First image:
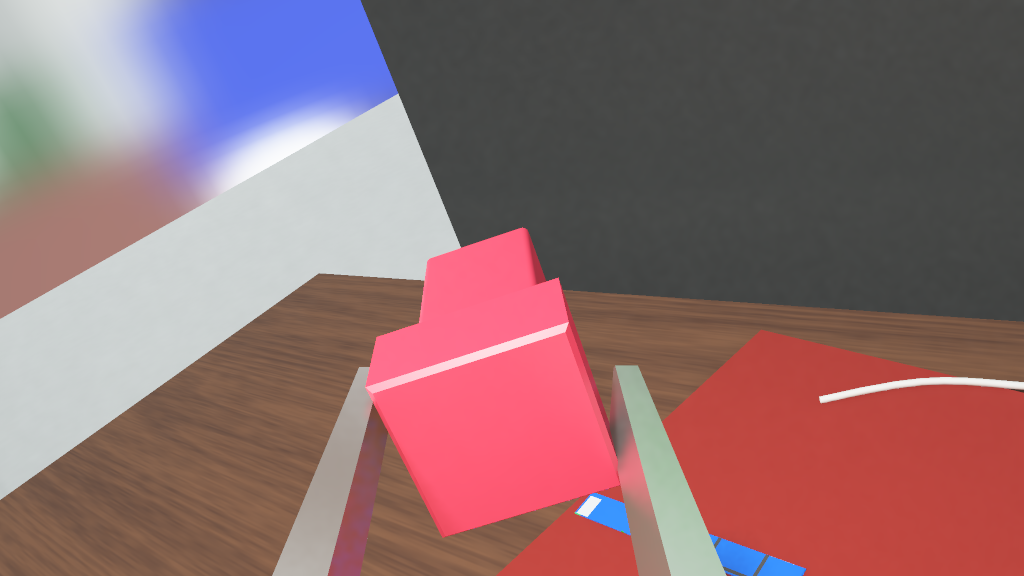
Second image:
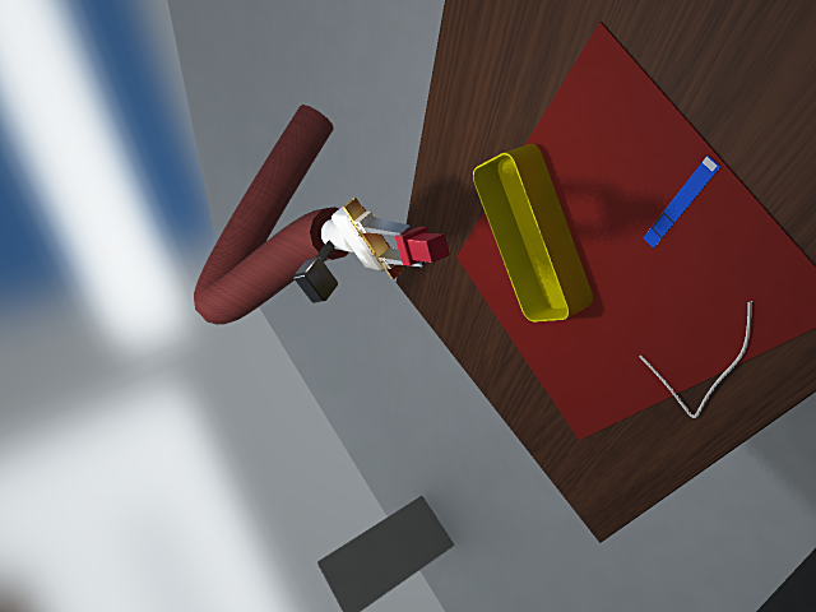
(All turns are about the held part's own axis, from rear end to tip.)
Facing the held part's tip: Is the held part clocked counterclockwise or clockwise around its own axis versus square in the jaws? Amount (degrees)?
19.2° clockwise

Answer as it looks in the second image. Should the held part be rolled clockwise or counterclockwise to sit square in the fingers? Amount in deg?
19.2° counterclockwise

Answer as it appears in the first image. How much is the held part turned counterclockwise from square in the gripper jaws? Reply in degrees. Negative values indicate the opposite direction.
19.2
